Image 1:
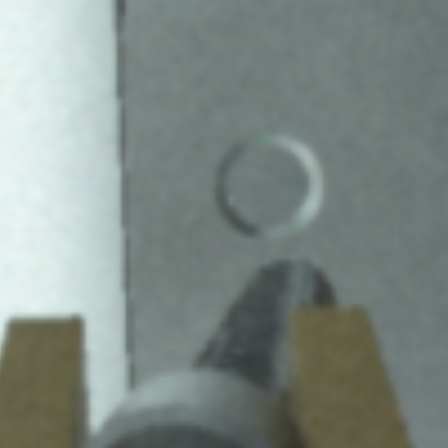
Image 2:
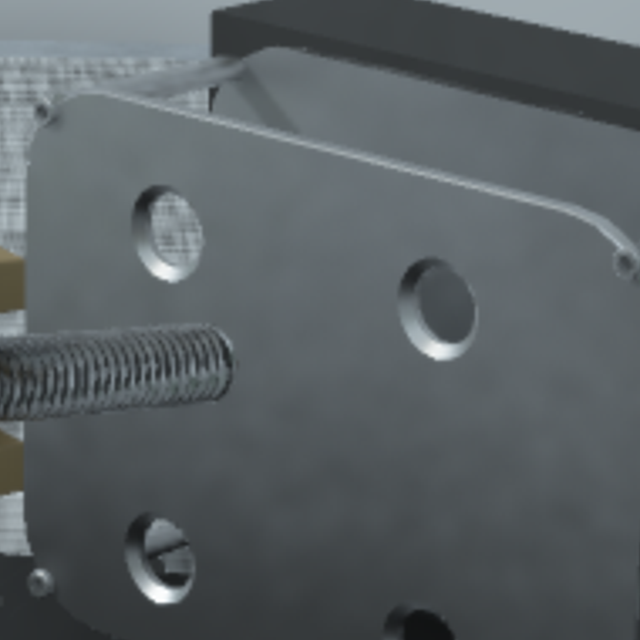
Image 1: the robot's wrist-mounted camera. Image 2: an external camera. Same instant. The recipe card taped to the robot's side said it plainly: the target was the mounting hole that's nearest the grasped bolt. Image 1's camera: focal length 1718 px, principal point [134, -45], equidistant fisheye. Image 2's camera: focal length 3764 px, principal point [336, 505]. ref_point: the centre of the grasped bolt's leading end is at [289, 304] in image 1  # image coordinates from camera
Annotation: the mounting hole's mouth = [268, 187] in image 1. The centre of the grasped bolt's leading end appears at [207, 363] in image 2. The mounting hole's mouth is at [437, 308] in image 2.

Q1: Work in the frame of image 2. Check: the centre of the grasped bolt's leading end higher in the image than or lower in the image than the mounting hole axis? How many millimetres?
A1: higher, 2.7 mm

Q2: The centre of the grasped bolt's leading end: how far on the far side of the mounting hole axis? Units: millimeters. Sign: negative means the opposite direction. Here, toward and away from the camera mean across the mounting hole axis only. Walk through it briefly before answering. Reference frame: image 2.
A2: Tip at [207, 363], mounting hole at [437, 308]
Gap along the axis ≈ 46.1 mm
Pushed straight in, it lands at [408, 299]
Its miss has a component of 25.3 px to the far side
Scale that way ≈ 4.88 px/mm
Offset = 25.3 / 4.88 = 5.2 mm
Answer: 5.2

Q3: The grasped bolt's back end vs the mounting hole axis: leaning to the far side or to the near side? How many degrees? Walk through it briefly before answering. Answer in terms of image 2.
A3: If it were straight, the grasped bolt would be seen about 45° from end-on
It's seen about 39° from end-on
Its back end leans 45 - 39 = 6° to the near side, so its tip points to the far side
Answer: near side, 6°
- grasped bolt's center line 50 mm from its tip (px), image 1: [229, 422]
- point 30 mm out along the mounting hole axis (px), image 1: [281, 229]
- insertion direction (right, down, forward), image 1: [0.02, -0.05, 1.00]
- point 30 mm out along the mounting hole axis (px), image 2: [310, 349]
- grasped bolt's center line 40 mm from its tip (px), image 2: [22, 377]
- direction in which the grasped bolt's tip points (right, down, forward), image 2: [0.61, -0.08, 0.79]
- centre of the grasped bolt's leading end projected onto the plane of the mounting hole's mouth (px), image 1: [268, 226]

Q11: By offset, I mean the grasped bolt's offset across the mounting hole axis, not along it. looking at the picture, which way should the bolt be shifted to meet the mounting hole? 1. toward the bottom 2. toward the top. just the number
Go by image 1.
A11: 2
